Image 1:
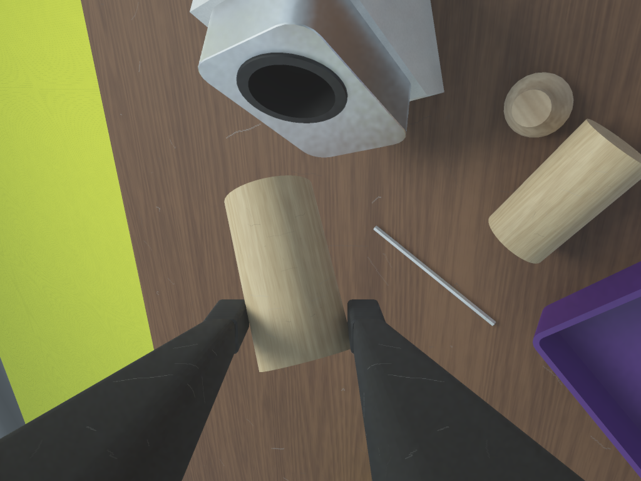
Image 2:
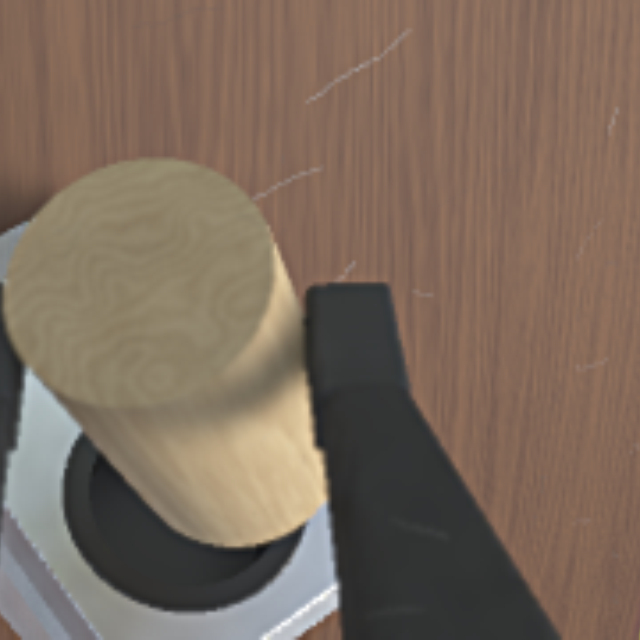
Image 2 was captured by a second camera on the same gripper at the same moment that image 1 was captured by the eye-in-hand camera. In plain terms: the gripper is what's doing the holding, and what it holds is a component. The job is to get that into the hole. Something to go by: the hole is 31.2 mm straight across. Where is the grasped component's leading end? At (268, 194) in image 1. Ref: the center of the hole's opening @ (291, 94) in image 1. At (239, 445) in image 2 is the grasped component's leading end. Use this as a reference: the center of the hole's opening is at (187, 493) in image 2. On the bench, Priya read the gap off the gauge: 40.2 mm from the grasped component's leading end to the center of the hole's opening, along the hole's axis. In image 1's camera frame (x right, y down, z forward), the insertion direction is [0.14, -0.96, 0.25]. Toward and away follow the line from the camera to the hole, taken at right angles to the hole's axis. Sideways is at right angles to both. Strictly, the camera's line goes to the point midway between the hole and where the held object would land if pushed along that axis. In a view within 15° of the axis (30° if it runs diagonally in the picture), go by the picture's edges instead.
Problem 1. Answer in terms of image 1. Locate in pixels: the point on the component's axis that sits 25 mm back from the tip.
(286, 269)
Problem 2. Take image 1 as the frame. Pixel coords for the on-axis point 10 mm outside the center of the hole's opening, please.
(287, 118)
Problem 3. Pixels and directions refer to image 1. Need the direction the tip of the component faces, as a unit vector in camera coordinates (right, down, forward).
[-0.24, -0.95, 0.21]
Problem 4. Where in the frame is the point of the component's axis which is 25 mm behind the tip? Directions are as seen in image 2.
(197, 377)
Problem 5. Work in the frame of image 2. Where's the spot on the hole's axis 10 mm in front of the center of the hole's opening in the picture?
(197, 476)
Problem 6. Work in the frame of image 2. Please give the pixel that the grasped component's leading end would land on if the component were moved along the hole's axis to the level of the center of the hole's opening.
(192, 519)
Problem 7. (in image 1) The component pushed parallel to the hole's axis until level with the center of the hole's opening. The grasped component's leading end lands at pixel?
(288, 86)
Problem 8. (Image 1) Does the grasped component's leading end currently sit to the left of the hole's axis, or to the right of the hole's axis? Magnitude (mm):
1.6 mm left
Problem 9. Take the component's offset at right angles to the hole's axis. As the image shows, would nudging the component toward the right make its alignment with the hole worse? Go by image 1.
No
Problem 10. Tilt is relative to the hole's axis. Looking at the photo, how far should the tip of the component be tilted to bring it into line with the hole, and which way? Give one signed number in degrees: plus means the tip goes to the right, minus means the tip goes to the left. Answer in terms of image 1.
21.9°
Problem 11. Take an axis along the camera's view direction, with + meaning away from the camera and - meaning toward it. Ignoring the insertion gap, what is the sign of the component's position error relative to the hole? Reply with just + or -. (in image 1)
-
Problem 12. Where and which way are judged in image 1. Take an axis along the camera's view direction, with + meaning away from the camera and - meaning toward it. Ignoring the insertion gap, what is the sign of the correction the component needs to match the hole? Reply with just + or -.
+
